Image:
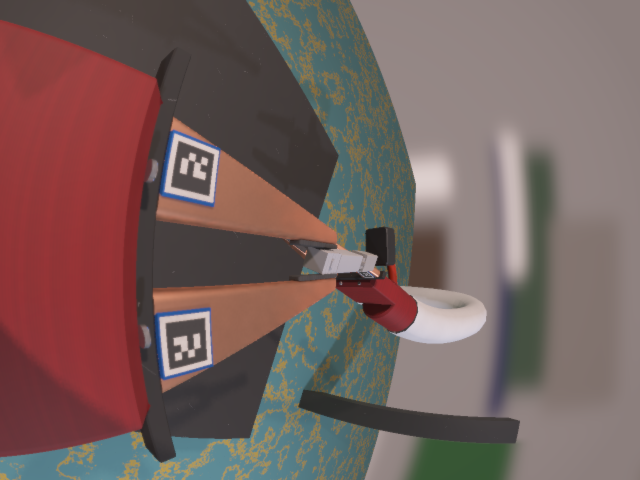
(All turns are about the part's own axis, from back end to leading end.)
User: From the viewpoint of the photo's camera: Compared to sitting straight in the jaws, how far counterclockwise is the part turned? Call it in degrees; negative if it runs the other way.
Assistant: -18
